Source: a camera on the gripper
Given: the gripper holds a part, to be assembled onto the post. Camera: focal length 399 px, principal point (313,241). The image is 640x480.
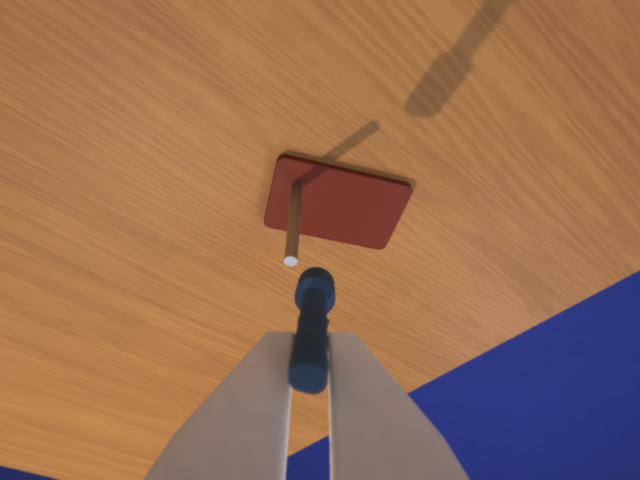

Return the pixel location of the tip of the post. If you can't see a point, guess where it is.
(290,261)
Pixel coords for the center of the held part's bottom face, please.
(316,284)
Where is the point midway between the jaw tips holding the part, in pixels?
(311,339)
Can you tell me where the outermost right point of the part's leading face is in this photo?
(334,285)
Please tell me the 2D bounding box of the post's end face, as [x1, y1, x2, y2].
[283, 256, 297, 266]
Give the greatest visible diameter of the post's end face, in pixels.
14
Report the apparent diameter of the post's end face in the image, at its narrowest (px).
10
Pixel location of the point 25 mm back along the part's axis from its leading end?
(314,302)
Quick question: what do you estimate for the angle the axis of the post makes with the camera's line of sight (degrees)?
43
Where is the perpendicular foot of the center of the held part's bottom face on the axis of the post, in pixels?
(288,286)
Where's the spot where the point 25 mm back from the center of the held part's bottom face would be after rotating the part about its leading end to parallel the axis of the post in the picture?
(315,335)
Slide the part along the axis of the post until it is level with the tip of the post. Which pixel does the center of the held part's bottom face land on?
(316,259)
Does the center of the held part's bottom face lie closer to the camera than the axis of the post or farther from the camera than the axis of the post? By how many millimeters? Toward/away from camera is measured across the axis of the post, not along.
2 mm closer
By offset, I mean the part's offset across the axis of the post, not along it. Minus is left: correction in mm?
-11 mm
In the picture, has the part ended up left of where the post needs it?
No
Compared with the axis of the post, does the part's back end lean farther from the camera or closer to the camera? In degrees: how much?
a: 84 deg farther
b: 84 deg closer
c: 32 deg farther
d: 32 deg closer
d
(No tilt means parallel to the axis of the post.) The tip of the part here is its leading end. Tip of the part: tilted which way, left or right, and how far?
2° to the right
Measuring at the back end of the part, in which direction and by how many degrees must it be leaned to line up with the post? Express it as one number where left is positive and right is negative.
-2°
